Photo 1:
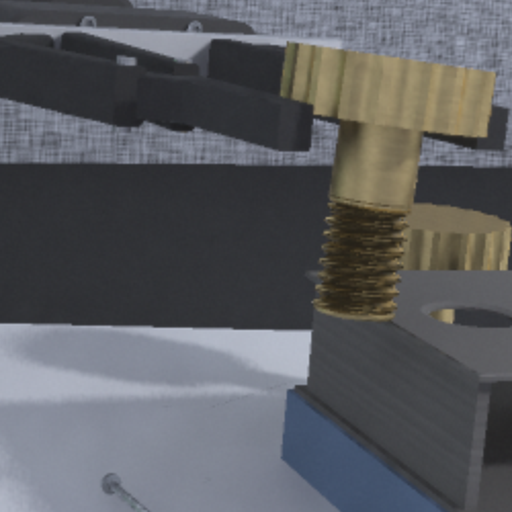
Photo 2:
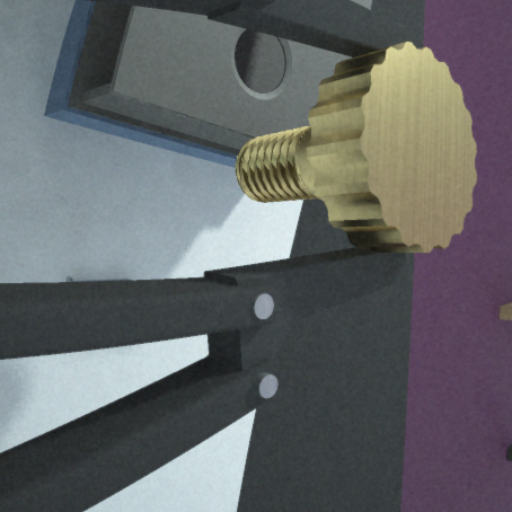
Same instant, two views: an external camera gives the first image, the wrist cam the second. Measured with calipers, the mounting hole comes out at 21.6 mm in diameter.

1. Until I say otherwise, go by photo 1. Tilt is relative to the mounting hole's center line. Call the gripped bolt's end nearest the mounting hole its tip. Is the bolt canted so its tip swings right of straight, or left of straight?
Left
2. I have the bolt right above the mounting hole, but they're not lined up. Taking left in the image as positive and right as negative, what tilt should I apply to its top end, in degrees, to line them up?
3°
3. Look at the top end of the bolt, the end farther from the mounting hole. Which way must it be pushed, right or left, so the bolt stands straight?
Left
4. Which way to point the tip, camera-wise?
Away from the camera.
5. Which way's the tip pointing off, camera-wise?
Toward the camera.
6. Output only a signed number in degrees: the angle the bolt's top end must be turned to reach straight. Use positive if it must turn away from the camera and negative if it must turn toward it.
-4
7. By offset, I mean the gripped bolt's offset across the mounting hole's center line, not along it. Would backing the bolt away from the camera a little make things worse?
No
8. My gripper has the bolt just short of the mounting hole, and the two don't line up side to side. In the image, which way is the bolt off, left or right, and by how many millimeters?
Left, 28.1 mm
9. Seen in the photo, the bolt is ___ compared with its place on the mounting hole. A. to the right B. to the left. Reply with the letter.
B
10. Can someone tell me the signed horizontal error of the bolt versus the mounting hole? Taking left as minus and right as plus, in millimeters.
-28.1 mm
